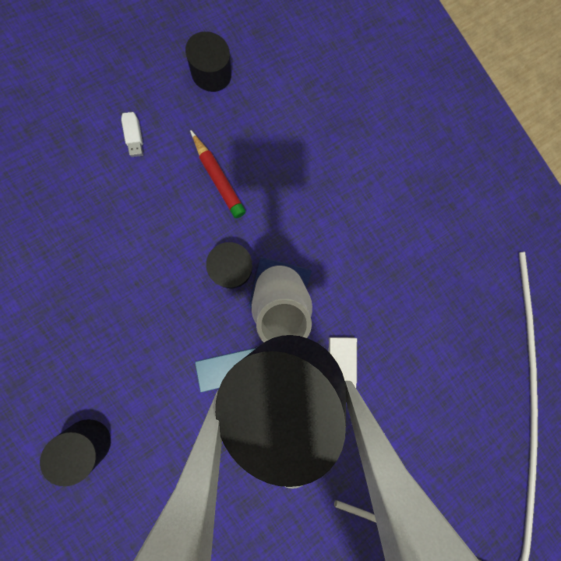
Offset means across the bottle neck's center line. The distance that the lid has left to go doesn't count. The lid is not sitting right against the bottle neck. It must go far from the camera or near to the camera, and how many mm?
Far from the camera, by 3.4 mm.
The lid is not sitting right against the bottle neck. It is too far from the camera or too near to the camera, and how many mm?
Too near to the camera, by 3.4 mm.
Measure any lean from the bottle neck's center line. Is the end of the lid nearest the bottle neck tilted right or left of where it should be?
right
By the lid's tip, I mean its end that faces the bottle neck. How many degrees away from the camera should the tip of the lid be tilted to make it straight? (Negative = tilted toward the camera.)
-15°
